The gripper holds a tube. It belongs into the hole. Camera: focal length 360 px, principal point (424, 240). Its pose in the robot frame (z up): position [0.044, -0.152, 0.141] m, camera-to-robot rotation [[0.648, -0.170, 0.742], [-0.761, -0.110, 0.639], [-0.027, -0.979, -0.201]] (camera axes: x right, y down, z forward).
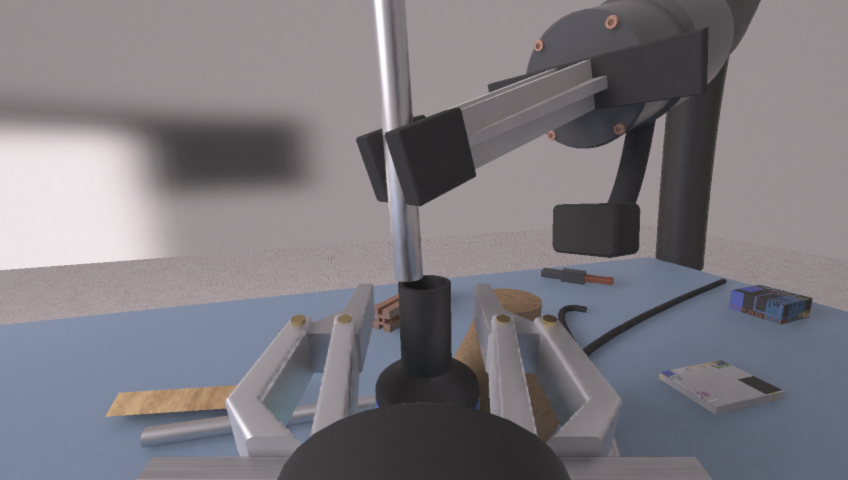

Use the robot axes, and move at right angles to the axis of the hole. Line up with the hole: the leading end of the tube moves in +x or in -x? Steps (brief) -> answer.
Move right ≈ 5.2 mm, along [0.67, -0.74, 0.00]
Move away from the camera ≈ 3.9 mm, along [0.74, 0.67, 0.00]
x: 5.2 × 0.67 + 3.9 × 0.74 = 6.4 mm
So: +x
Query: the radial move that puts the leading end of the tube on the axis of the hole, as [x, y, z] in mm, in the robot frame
[6.4, -1.2, 0.0]
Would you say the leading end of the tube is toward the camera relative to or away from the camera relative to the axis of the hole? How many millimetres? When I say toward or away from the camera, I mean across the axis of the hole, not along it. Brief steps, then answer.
Leading end at (408, 276), hole at (424, 282)
Gap along the axis ≈ 3.5 mm
Pushed straight in, it lands at (409, 286)
Its miss has a component of 3.7 px toward the camera
Scale that way ≈ 0.94 px/mm
Offset = 3.7 / 0.94 = 3.9 mm
So: Toward, 3.9 mm
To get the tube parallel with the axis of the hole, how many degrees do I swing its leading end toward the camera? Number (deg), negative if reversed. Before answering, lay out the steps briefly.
If it were straight, the tube would be seen about 73° from end-on
It's seen about 72° from end-on
Its back end leans 73 - 72 = 1° toward the camera, so its leading end points away from the camera
So: 1
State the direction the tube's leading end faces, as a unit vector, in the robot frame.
[0.03, -0.02, -1.00]
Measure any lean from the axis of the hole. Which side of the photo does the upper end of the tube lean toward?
The left.
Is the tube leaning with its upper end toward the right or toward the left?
Its upper end is leaning toward the left.
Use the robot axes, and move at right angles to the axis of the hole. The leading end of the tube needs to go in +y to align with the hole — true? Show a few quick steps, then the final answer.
Move right ≈ 5.2 mm, along [0.67, -0.74, 0.00]
Move away from the camera ≈ 3.9 mm, along [0.74, 0.67, 0.00]
y: 5.2 × -0.74 + 3.9 × 0.67 = -1.2 mm
So: No
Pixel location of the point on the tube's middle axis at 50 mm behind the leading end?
(397, 121)
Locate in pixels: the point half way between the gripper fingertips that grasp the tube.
(386, 170)
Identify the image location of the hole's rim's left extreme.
(402, 283)
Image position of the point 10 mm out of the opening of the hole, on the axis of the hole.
(423, 254)
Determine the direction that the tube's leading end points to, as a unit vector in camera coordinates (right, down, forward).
[0.06, 0.97, 0.22]
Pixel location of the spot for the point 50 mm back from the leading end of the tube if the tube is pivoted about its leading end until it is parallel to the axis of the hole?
(403, 121)
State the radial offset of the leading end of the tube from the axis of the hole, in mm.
6.5 mm
